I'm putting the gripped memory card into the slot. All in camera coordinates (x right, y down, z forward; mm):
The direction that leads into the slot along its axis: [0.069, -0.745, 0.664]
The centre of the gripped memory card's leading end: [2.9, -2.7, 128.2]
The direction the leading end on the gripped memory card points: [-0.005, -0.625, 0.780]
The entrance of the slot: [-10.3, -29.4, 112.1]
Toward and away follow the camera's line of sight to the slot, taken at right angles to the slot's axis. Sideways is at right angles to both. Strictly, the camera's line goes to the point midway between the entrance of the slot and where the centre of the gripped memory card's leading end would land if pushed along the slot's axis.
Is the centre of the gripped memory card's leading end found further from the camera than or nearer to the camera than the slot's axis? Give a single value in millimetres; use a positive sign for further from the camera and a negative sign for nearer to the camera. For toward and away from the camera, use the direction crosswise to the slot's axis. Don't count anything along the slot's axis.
+27.8

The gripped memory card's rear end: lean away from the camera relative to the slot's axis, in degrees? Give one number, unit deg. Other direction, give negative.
-10

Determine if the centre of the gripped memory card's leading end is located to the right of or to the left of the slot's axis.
Right
